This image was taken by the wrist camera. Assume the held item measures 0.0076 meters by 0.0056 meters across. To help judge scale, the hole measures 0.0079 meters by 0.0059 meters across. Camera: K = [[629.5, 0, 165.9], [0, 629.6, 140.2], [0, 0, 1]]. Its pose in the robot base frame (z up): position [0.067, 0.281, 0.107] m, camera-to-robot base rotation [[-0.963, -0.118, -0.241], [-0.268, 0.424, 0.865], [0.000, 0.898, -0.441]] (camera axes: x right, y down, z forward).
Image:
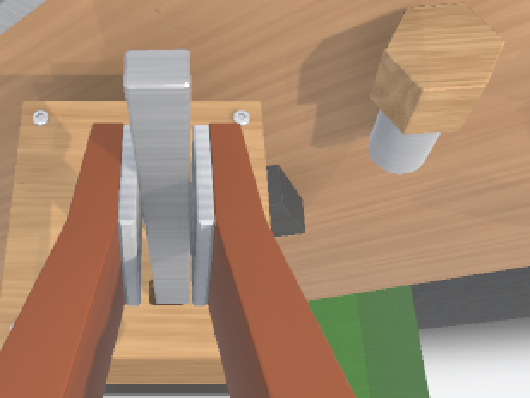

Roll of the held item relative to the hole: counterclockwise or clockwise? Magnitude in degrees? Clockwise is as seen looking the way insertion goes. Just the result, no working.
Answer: 0°
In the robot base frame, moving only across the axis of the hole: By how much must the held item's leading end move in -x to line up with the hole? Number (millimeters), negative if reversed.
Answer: -1
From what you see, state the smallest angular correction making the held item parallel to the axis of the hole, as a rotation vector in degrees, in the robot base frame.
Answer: [-5, -1, -2]
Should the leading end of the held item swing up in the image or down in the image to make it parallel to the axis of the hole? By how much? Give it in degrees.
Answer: Up, 5°
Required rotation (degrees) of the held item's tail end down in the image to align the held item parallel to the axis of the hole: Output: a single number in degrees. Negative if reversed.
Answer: +5
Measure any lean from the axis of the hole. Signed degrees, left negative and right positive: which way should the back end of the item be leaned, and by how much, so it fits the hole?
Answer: +2°
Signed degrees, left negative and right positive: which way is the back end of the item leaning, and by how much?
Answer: -2°
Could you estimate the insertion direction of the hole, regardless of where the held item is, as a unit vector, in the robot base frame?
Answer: [-0.27, 0.96, 0.00]
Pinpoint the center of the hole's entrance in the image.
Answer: [166, 291]
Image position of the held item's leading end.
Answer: [173, 291]
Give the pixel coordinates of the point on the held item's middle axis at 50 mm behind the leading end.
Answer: [166, 192]
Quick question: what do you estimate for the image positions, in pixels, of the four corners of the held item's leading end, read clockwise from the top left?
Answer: [156, 280], [189, 279], [190, 304], [155, 304]
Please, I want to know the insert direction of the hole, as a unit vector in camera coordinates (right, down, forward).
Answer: [0.00, 0.44, 0.90]
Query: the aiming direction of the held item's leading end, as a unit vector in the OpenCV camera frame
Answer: [0.03, 0.52, 0.85]
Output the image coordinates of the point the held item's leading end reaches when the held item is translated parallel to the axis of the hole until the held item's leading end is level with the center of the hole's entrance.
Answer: [172, 292]
